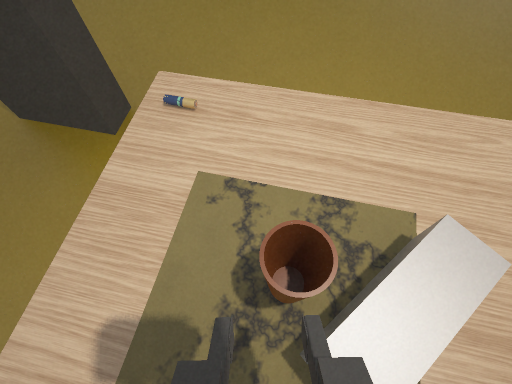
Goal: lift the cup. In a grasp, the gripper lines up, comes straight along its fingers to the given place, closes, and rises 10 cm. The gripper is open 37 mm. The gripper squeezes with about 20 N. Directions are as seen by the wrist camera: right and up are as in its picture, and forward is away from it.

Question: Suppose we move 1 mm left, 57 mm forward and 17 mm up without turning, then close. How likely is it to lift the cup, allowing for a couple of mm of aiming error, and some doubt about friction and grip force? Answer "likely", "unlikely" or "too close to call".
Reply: too close to call
